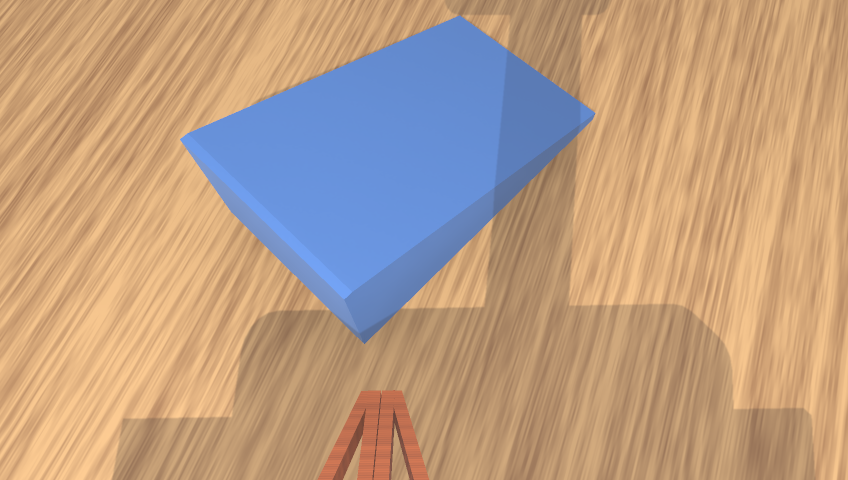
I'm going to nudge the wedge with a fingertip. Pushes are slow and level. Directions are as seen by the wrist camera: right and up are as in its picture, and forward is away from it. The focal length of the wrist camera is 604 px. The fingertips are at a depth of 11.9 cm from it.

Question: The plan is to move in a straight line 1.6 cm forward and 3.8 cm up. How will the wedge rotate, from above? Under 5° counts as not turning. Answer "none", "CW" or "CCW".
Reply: CW

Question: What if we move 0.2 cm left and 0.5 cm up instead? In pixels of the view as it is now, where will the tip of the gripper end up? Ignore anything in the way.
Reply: (373, 375)
